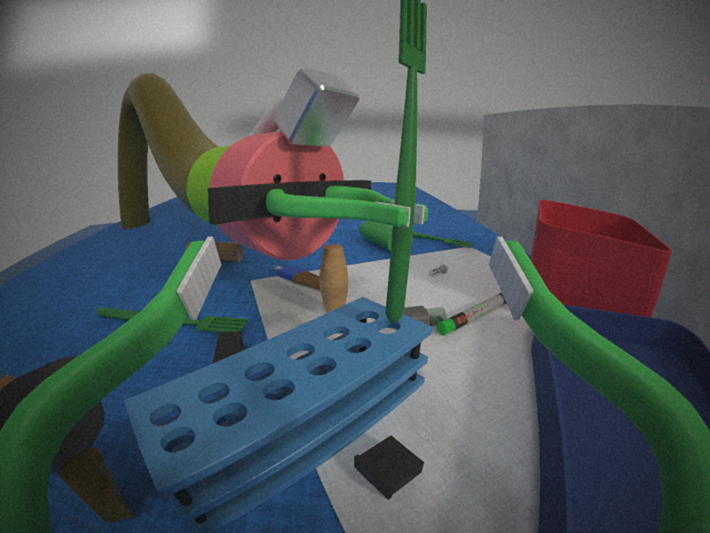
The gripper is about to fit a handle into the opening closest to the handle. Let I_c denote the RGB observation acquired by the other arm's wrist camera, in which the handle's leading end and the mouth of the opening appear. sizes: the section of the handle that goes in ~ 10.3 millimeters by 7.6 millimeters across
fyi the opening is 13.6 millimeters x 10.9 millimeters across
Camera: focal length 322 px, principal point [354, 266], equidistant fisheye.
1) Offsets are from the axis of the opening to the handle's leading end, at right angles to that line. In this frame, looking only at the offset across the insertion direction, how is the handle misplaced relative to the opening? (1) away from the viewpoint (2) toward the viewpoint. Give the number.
2
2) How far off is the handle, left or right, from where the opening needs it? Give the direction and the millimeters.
2.5 mm right
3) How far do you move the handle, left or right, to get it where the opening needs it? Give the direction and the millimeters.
2.5 mm left
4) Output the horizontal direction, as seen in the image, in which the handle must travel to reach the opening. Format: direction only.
left
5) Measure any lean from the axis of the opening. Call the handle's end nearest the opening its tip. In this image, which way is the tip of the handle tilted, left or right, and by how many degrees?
Left, 2 degrees
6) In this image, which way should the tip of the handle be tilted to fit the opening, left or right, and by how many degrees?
Right, 2 degrees
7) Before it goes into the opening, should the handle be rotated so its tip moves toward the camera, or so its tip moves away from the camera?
It should be rotated so its tip moves away from the camera.
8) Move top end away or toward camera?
toward
